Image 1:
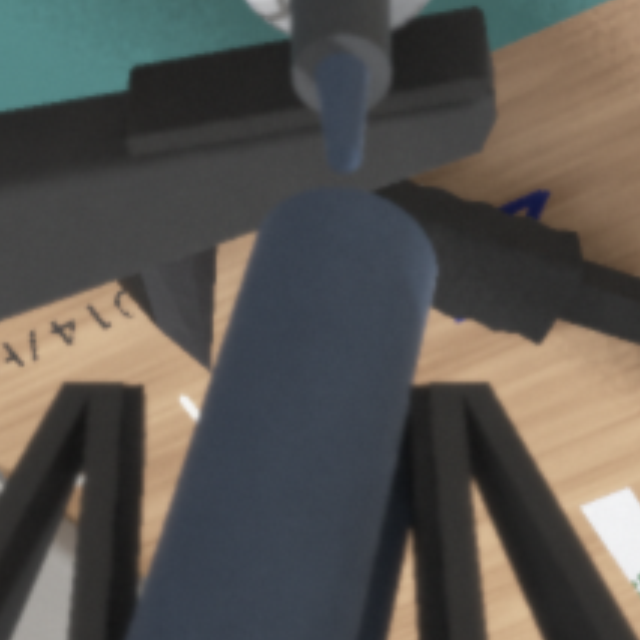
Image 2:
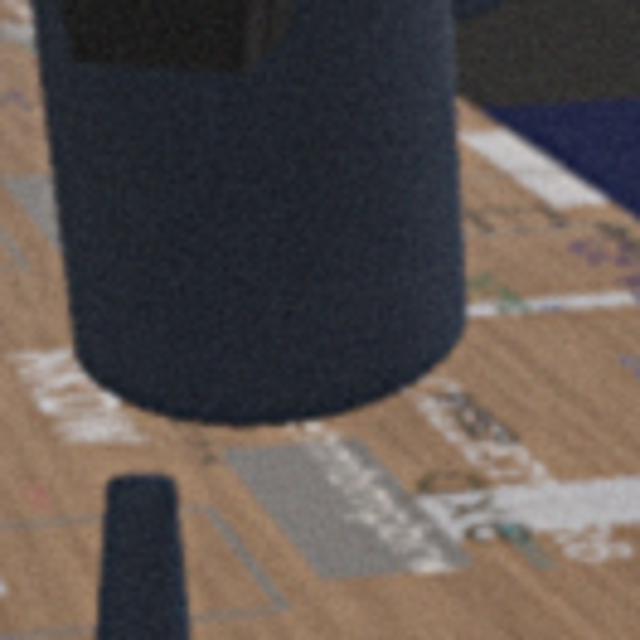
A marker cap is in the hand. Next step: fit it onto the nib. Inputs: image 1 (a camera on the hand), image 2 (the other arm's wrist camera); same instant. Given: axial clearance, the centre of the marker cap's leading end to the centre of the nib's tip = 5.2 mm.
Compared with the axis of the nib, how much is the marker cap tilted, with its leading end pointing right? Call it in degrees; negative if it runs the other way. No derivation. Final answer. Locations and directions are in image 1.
10
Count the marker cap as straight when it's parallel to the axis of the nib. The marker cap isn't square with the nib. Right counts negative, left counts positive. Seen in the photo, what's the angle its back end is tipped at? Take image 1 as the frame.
10°
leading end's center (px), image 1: (345, 260)
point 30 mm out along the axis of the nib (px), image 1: (353, 494)
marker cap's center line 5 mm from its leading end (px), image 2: (256, 177)
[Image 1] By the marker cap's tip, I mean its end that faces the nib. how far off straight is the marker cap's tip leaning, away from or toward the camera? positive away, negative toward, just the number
+3°
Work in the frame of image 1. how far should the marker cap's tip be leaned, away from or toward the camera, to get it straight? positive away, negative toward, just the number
-3°
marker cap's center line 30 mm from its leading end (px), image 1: (255, 593)
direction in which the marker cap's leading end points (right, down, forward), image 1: [0.19, -0.58, 0.79]
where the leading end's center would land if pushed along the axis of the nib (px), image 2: (270, 495)
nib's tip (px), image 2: (141, 485)
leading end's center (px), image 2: (270, 331)
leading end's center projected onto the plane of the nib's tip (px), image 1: (344, 209)
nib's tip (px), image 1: (344, 159)
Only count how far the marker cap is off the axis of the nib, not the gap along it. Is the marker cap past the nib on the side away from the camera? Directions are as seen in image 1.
Yes
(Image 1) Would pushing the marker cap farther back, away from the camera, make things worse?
Yes
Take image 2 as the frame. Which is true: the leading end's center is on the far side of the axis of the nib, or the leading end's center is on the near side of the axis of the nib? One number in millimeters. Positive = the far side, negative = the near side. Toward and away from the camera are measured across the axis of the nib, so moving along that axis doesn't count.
-1
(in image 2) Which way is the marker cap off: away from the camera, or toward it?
toward
